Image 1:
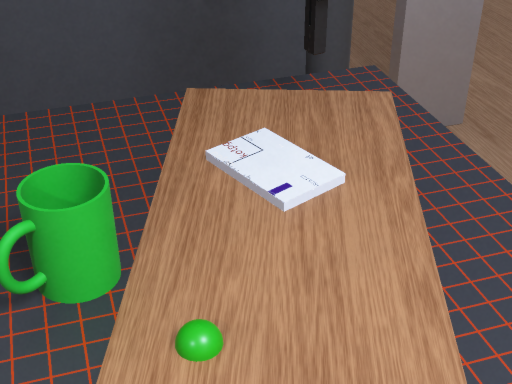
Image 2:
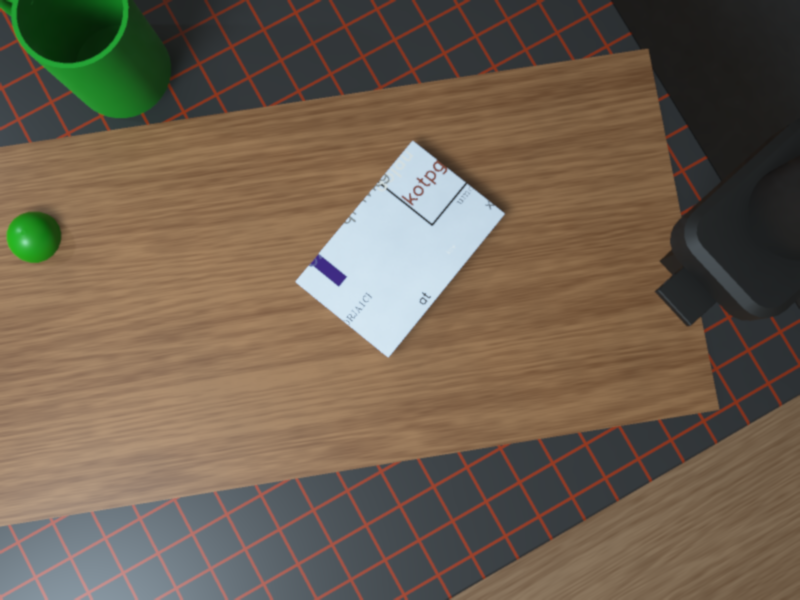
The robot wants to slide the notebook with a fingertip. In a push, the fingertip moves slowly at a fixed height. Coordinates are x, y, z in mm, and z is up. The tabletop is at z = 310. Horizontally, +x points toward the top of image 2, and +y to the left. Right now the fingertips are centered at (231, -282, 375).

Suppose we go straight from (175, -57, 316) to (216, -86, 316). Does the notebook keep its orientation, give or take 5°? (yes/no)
yes
